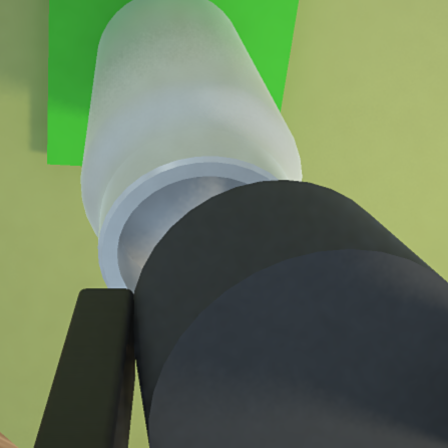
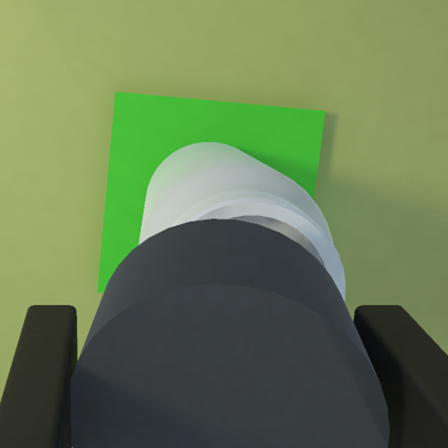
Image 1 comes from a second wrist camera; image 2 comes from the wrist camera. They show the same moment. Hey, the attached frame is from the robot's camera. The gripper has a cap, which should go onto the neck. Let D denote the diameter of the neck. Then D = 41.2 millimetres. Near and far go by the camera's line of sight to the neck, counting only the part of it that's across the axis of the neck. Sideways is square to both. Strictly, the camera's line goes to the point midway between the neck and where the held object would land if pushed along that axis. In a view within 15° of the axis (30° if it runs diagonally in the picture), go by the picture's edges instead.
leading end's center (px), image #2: (219,334)
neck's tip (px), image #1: (204,253)
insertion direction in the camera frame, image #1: [-0.07, -0.42, 0.91]
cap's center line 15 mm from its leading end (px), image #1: (297,363)
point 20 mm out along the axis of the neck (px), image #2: (266,324)
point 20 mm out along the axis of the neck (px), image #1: (216,321)
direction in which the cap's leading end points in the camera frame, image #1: [-0.15, -0.27, 0.95]
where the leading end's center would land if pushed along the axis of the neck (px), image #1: (248,242)
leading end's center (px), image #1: (268,310)
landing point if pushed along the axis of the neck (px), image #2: (210,300)
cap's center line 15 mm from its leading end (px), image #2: (220,382)
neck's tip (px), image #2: (250,291)
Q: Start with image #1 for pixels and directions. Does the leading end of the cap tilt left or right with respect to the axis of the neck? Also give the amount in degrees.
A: 6.7 degrees left
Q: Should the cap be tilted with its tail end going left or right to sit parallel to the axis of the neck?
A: left
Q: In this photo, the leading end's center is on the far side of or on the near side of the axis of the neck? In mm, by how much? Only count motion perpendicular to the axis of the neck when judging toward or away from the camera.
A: 0.1 mm to the near side
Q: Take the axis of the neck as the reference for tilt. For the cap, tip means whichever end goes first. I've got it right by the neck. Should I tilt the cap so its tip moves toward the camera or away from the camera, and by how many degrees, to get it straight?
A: Tip toward the camera, 7.8°
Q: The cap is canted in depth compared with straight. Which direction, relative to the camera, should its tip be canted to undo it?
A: Toward the camera
